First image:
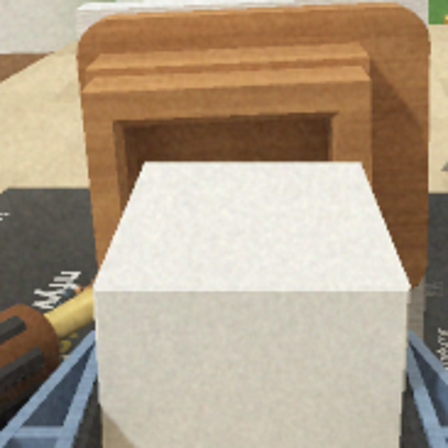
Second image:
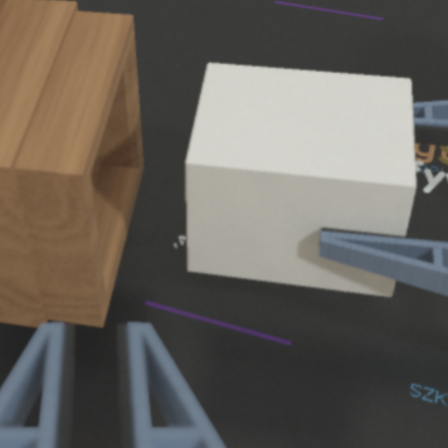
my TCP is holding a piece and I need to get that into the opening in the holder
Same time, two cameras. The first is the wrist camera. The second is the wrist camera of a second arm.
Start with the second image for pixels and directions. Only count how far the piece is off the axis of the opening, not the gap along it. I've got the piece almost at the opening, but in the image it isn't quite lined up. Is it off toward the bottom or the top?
top
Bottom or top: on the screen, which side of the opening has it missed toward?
top
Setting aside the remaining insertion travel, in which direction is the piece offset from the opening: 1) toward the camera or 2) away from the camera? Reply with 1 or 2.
2
